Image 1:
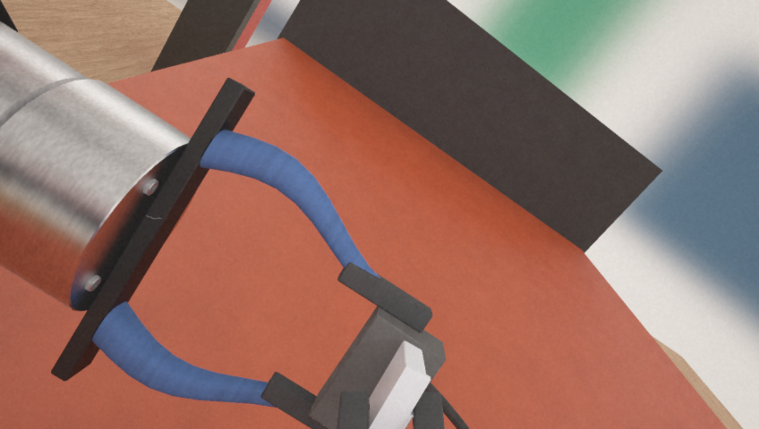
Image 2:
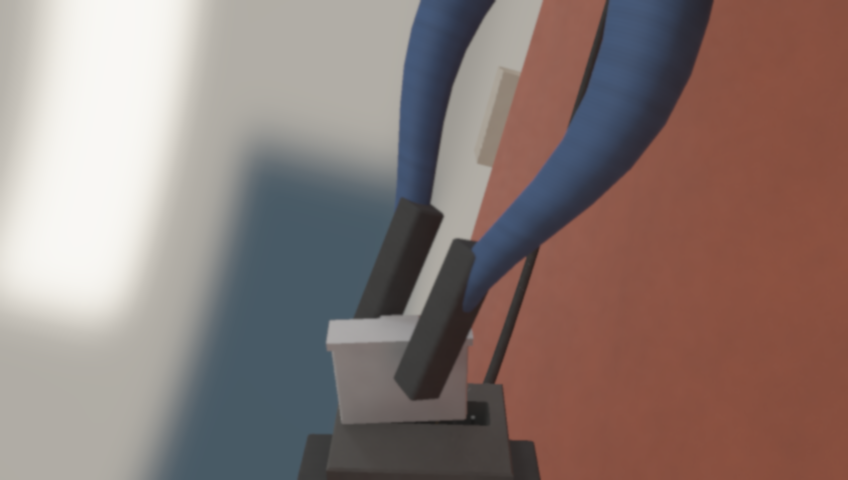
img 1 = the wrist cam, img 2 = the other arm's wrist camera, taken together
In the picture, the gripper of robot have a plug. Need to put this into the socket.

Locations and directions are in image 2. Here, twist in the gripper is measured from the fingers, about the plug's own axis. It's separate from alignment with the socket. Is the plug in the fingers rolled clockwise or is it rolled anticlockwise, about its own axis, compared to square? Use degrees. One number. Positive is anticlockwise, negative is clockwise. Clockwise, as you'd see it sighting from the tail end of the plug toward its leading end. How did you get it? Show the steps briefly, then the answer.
Across its leading end, its midline runs from [342, 413] to [464, 408]
Square in the fingers, that would run from [348, 438] to [454, 386]
So it's rolled about 30° clockwise
=> -30
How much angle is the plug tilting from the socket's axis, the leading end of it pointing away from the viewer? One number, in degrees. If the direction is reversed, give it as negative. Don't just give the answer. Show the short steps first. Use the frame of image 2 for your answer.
Leading end at [403, 410]
20 mm back along its center line: [400, 346]
If it were straight, that would be at [404, 348]
The difference has a component of 2.0 px away from the viewer
At about 3.38 px/mm, that's 2.0 / 3.38 = 0.6 mm
Its tail end leans asin(0.6 / 20) = 2° that way, so its leading end points toward the viewer
=> -2
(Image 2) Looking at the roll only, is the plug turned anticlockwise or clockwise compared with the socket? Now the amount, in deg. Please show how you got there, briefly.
Across its leading end, its midline runs from [342, 413] to [464, 408]
Matched to the socket, that would run from [343, 410] to [465, 411]
So it's rolled about 3° anticlockwise
=> 3° anticlockwise
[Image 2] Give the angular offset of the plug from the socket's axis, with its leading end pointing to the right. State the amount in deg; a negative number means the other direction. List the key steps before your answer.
Leading end at [403, 410]
20 mm back along its center line: [400, 346]
If it were straight, that would be at [404, 348]
The difference has a component of 3.5 px to the left
At about 4.73 px/mm, that's 3.5 / 4.73 = 0.7 mm
Its tail end leans asin(0.7 / 20) = 2° that way, so its leading end points to the right
=> 2
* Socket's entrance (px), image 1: [381, 398]
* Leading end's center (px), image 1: [390, 383]
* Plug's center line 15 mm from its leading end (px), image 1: [389, 404]
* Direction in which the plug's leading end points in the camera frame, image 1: [0.02, -0.07, 1.00]
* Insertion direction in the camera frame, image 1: [0.06, -0.09, 0.99]
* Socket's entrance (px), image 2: [428, 411]
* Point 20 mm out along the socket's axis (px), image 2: [430, 349]
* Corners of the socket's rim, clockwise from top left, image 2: [368, 397], [488, 401], [490, 426], [365, 422]
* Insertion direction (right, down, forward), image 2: [-0.02, 0.82, 0.57]
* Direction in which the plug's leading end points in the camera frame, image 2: [0.01, 0.84, 0.54]
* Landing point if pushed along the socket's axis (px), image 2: [403, 413]
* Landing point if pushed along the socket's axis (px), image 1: [390, 382]
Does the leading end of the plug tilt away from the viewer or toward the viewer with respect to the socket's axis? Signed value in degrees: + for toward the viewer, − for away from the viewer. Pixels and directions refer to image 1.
-1
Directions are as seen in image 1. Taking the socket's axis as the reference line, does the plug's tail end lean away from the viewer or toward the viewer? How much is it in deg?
1° toward
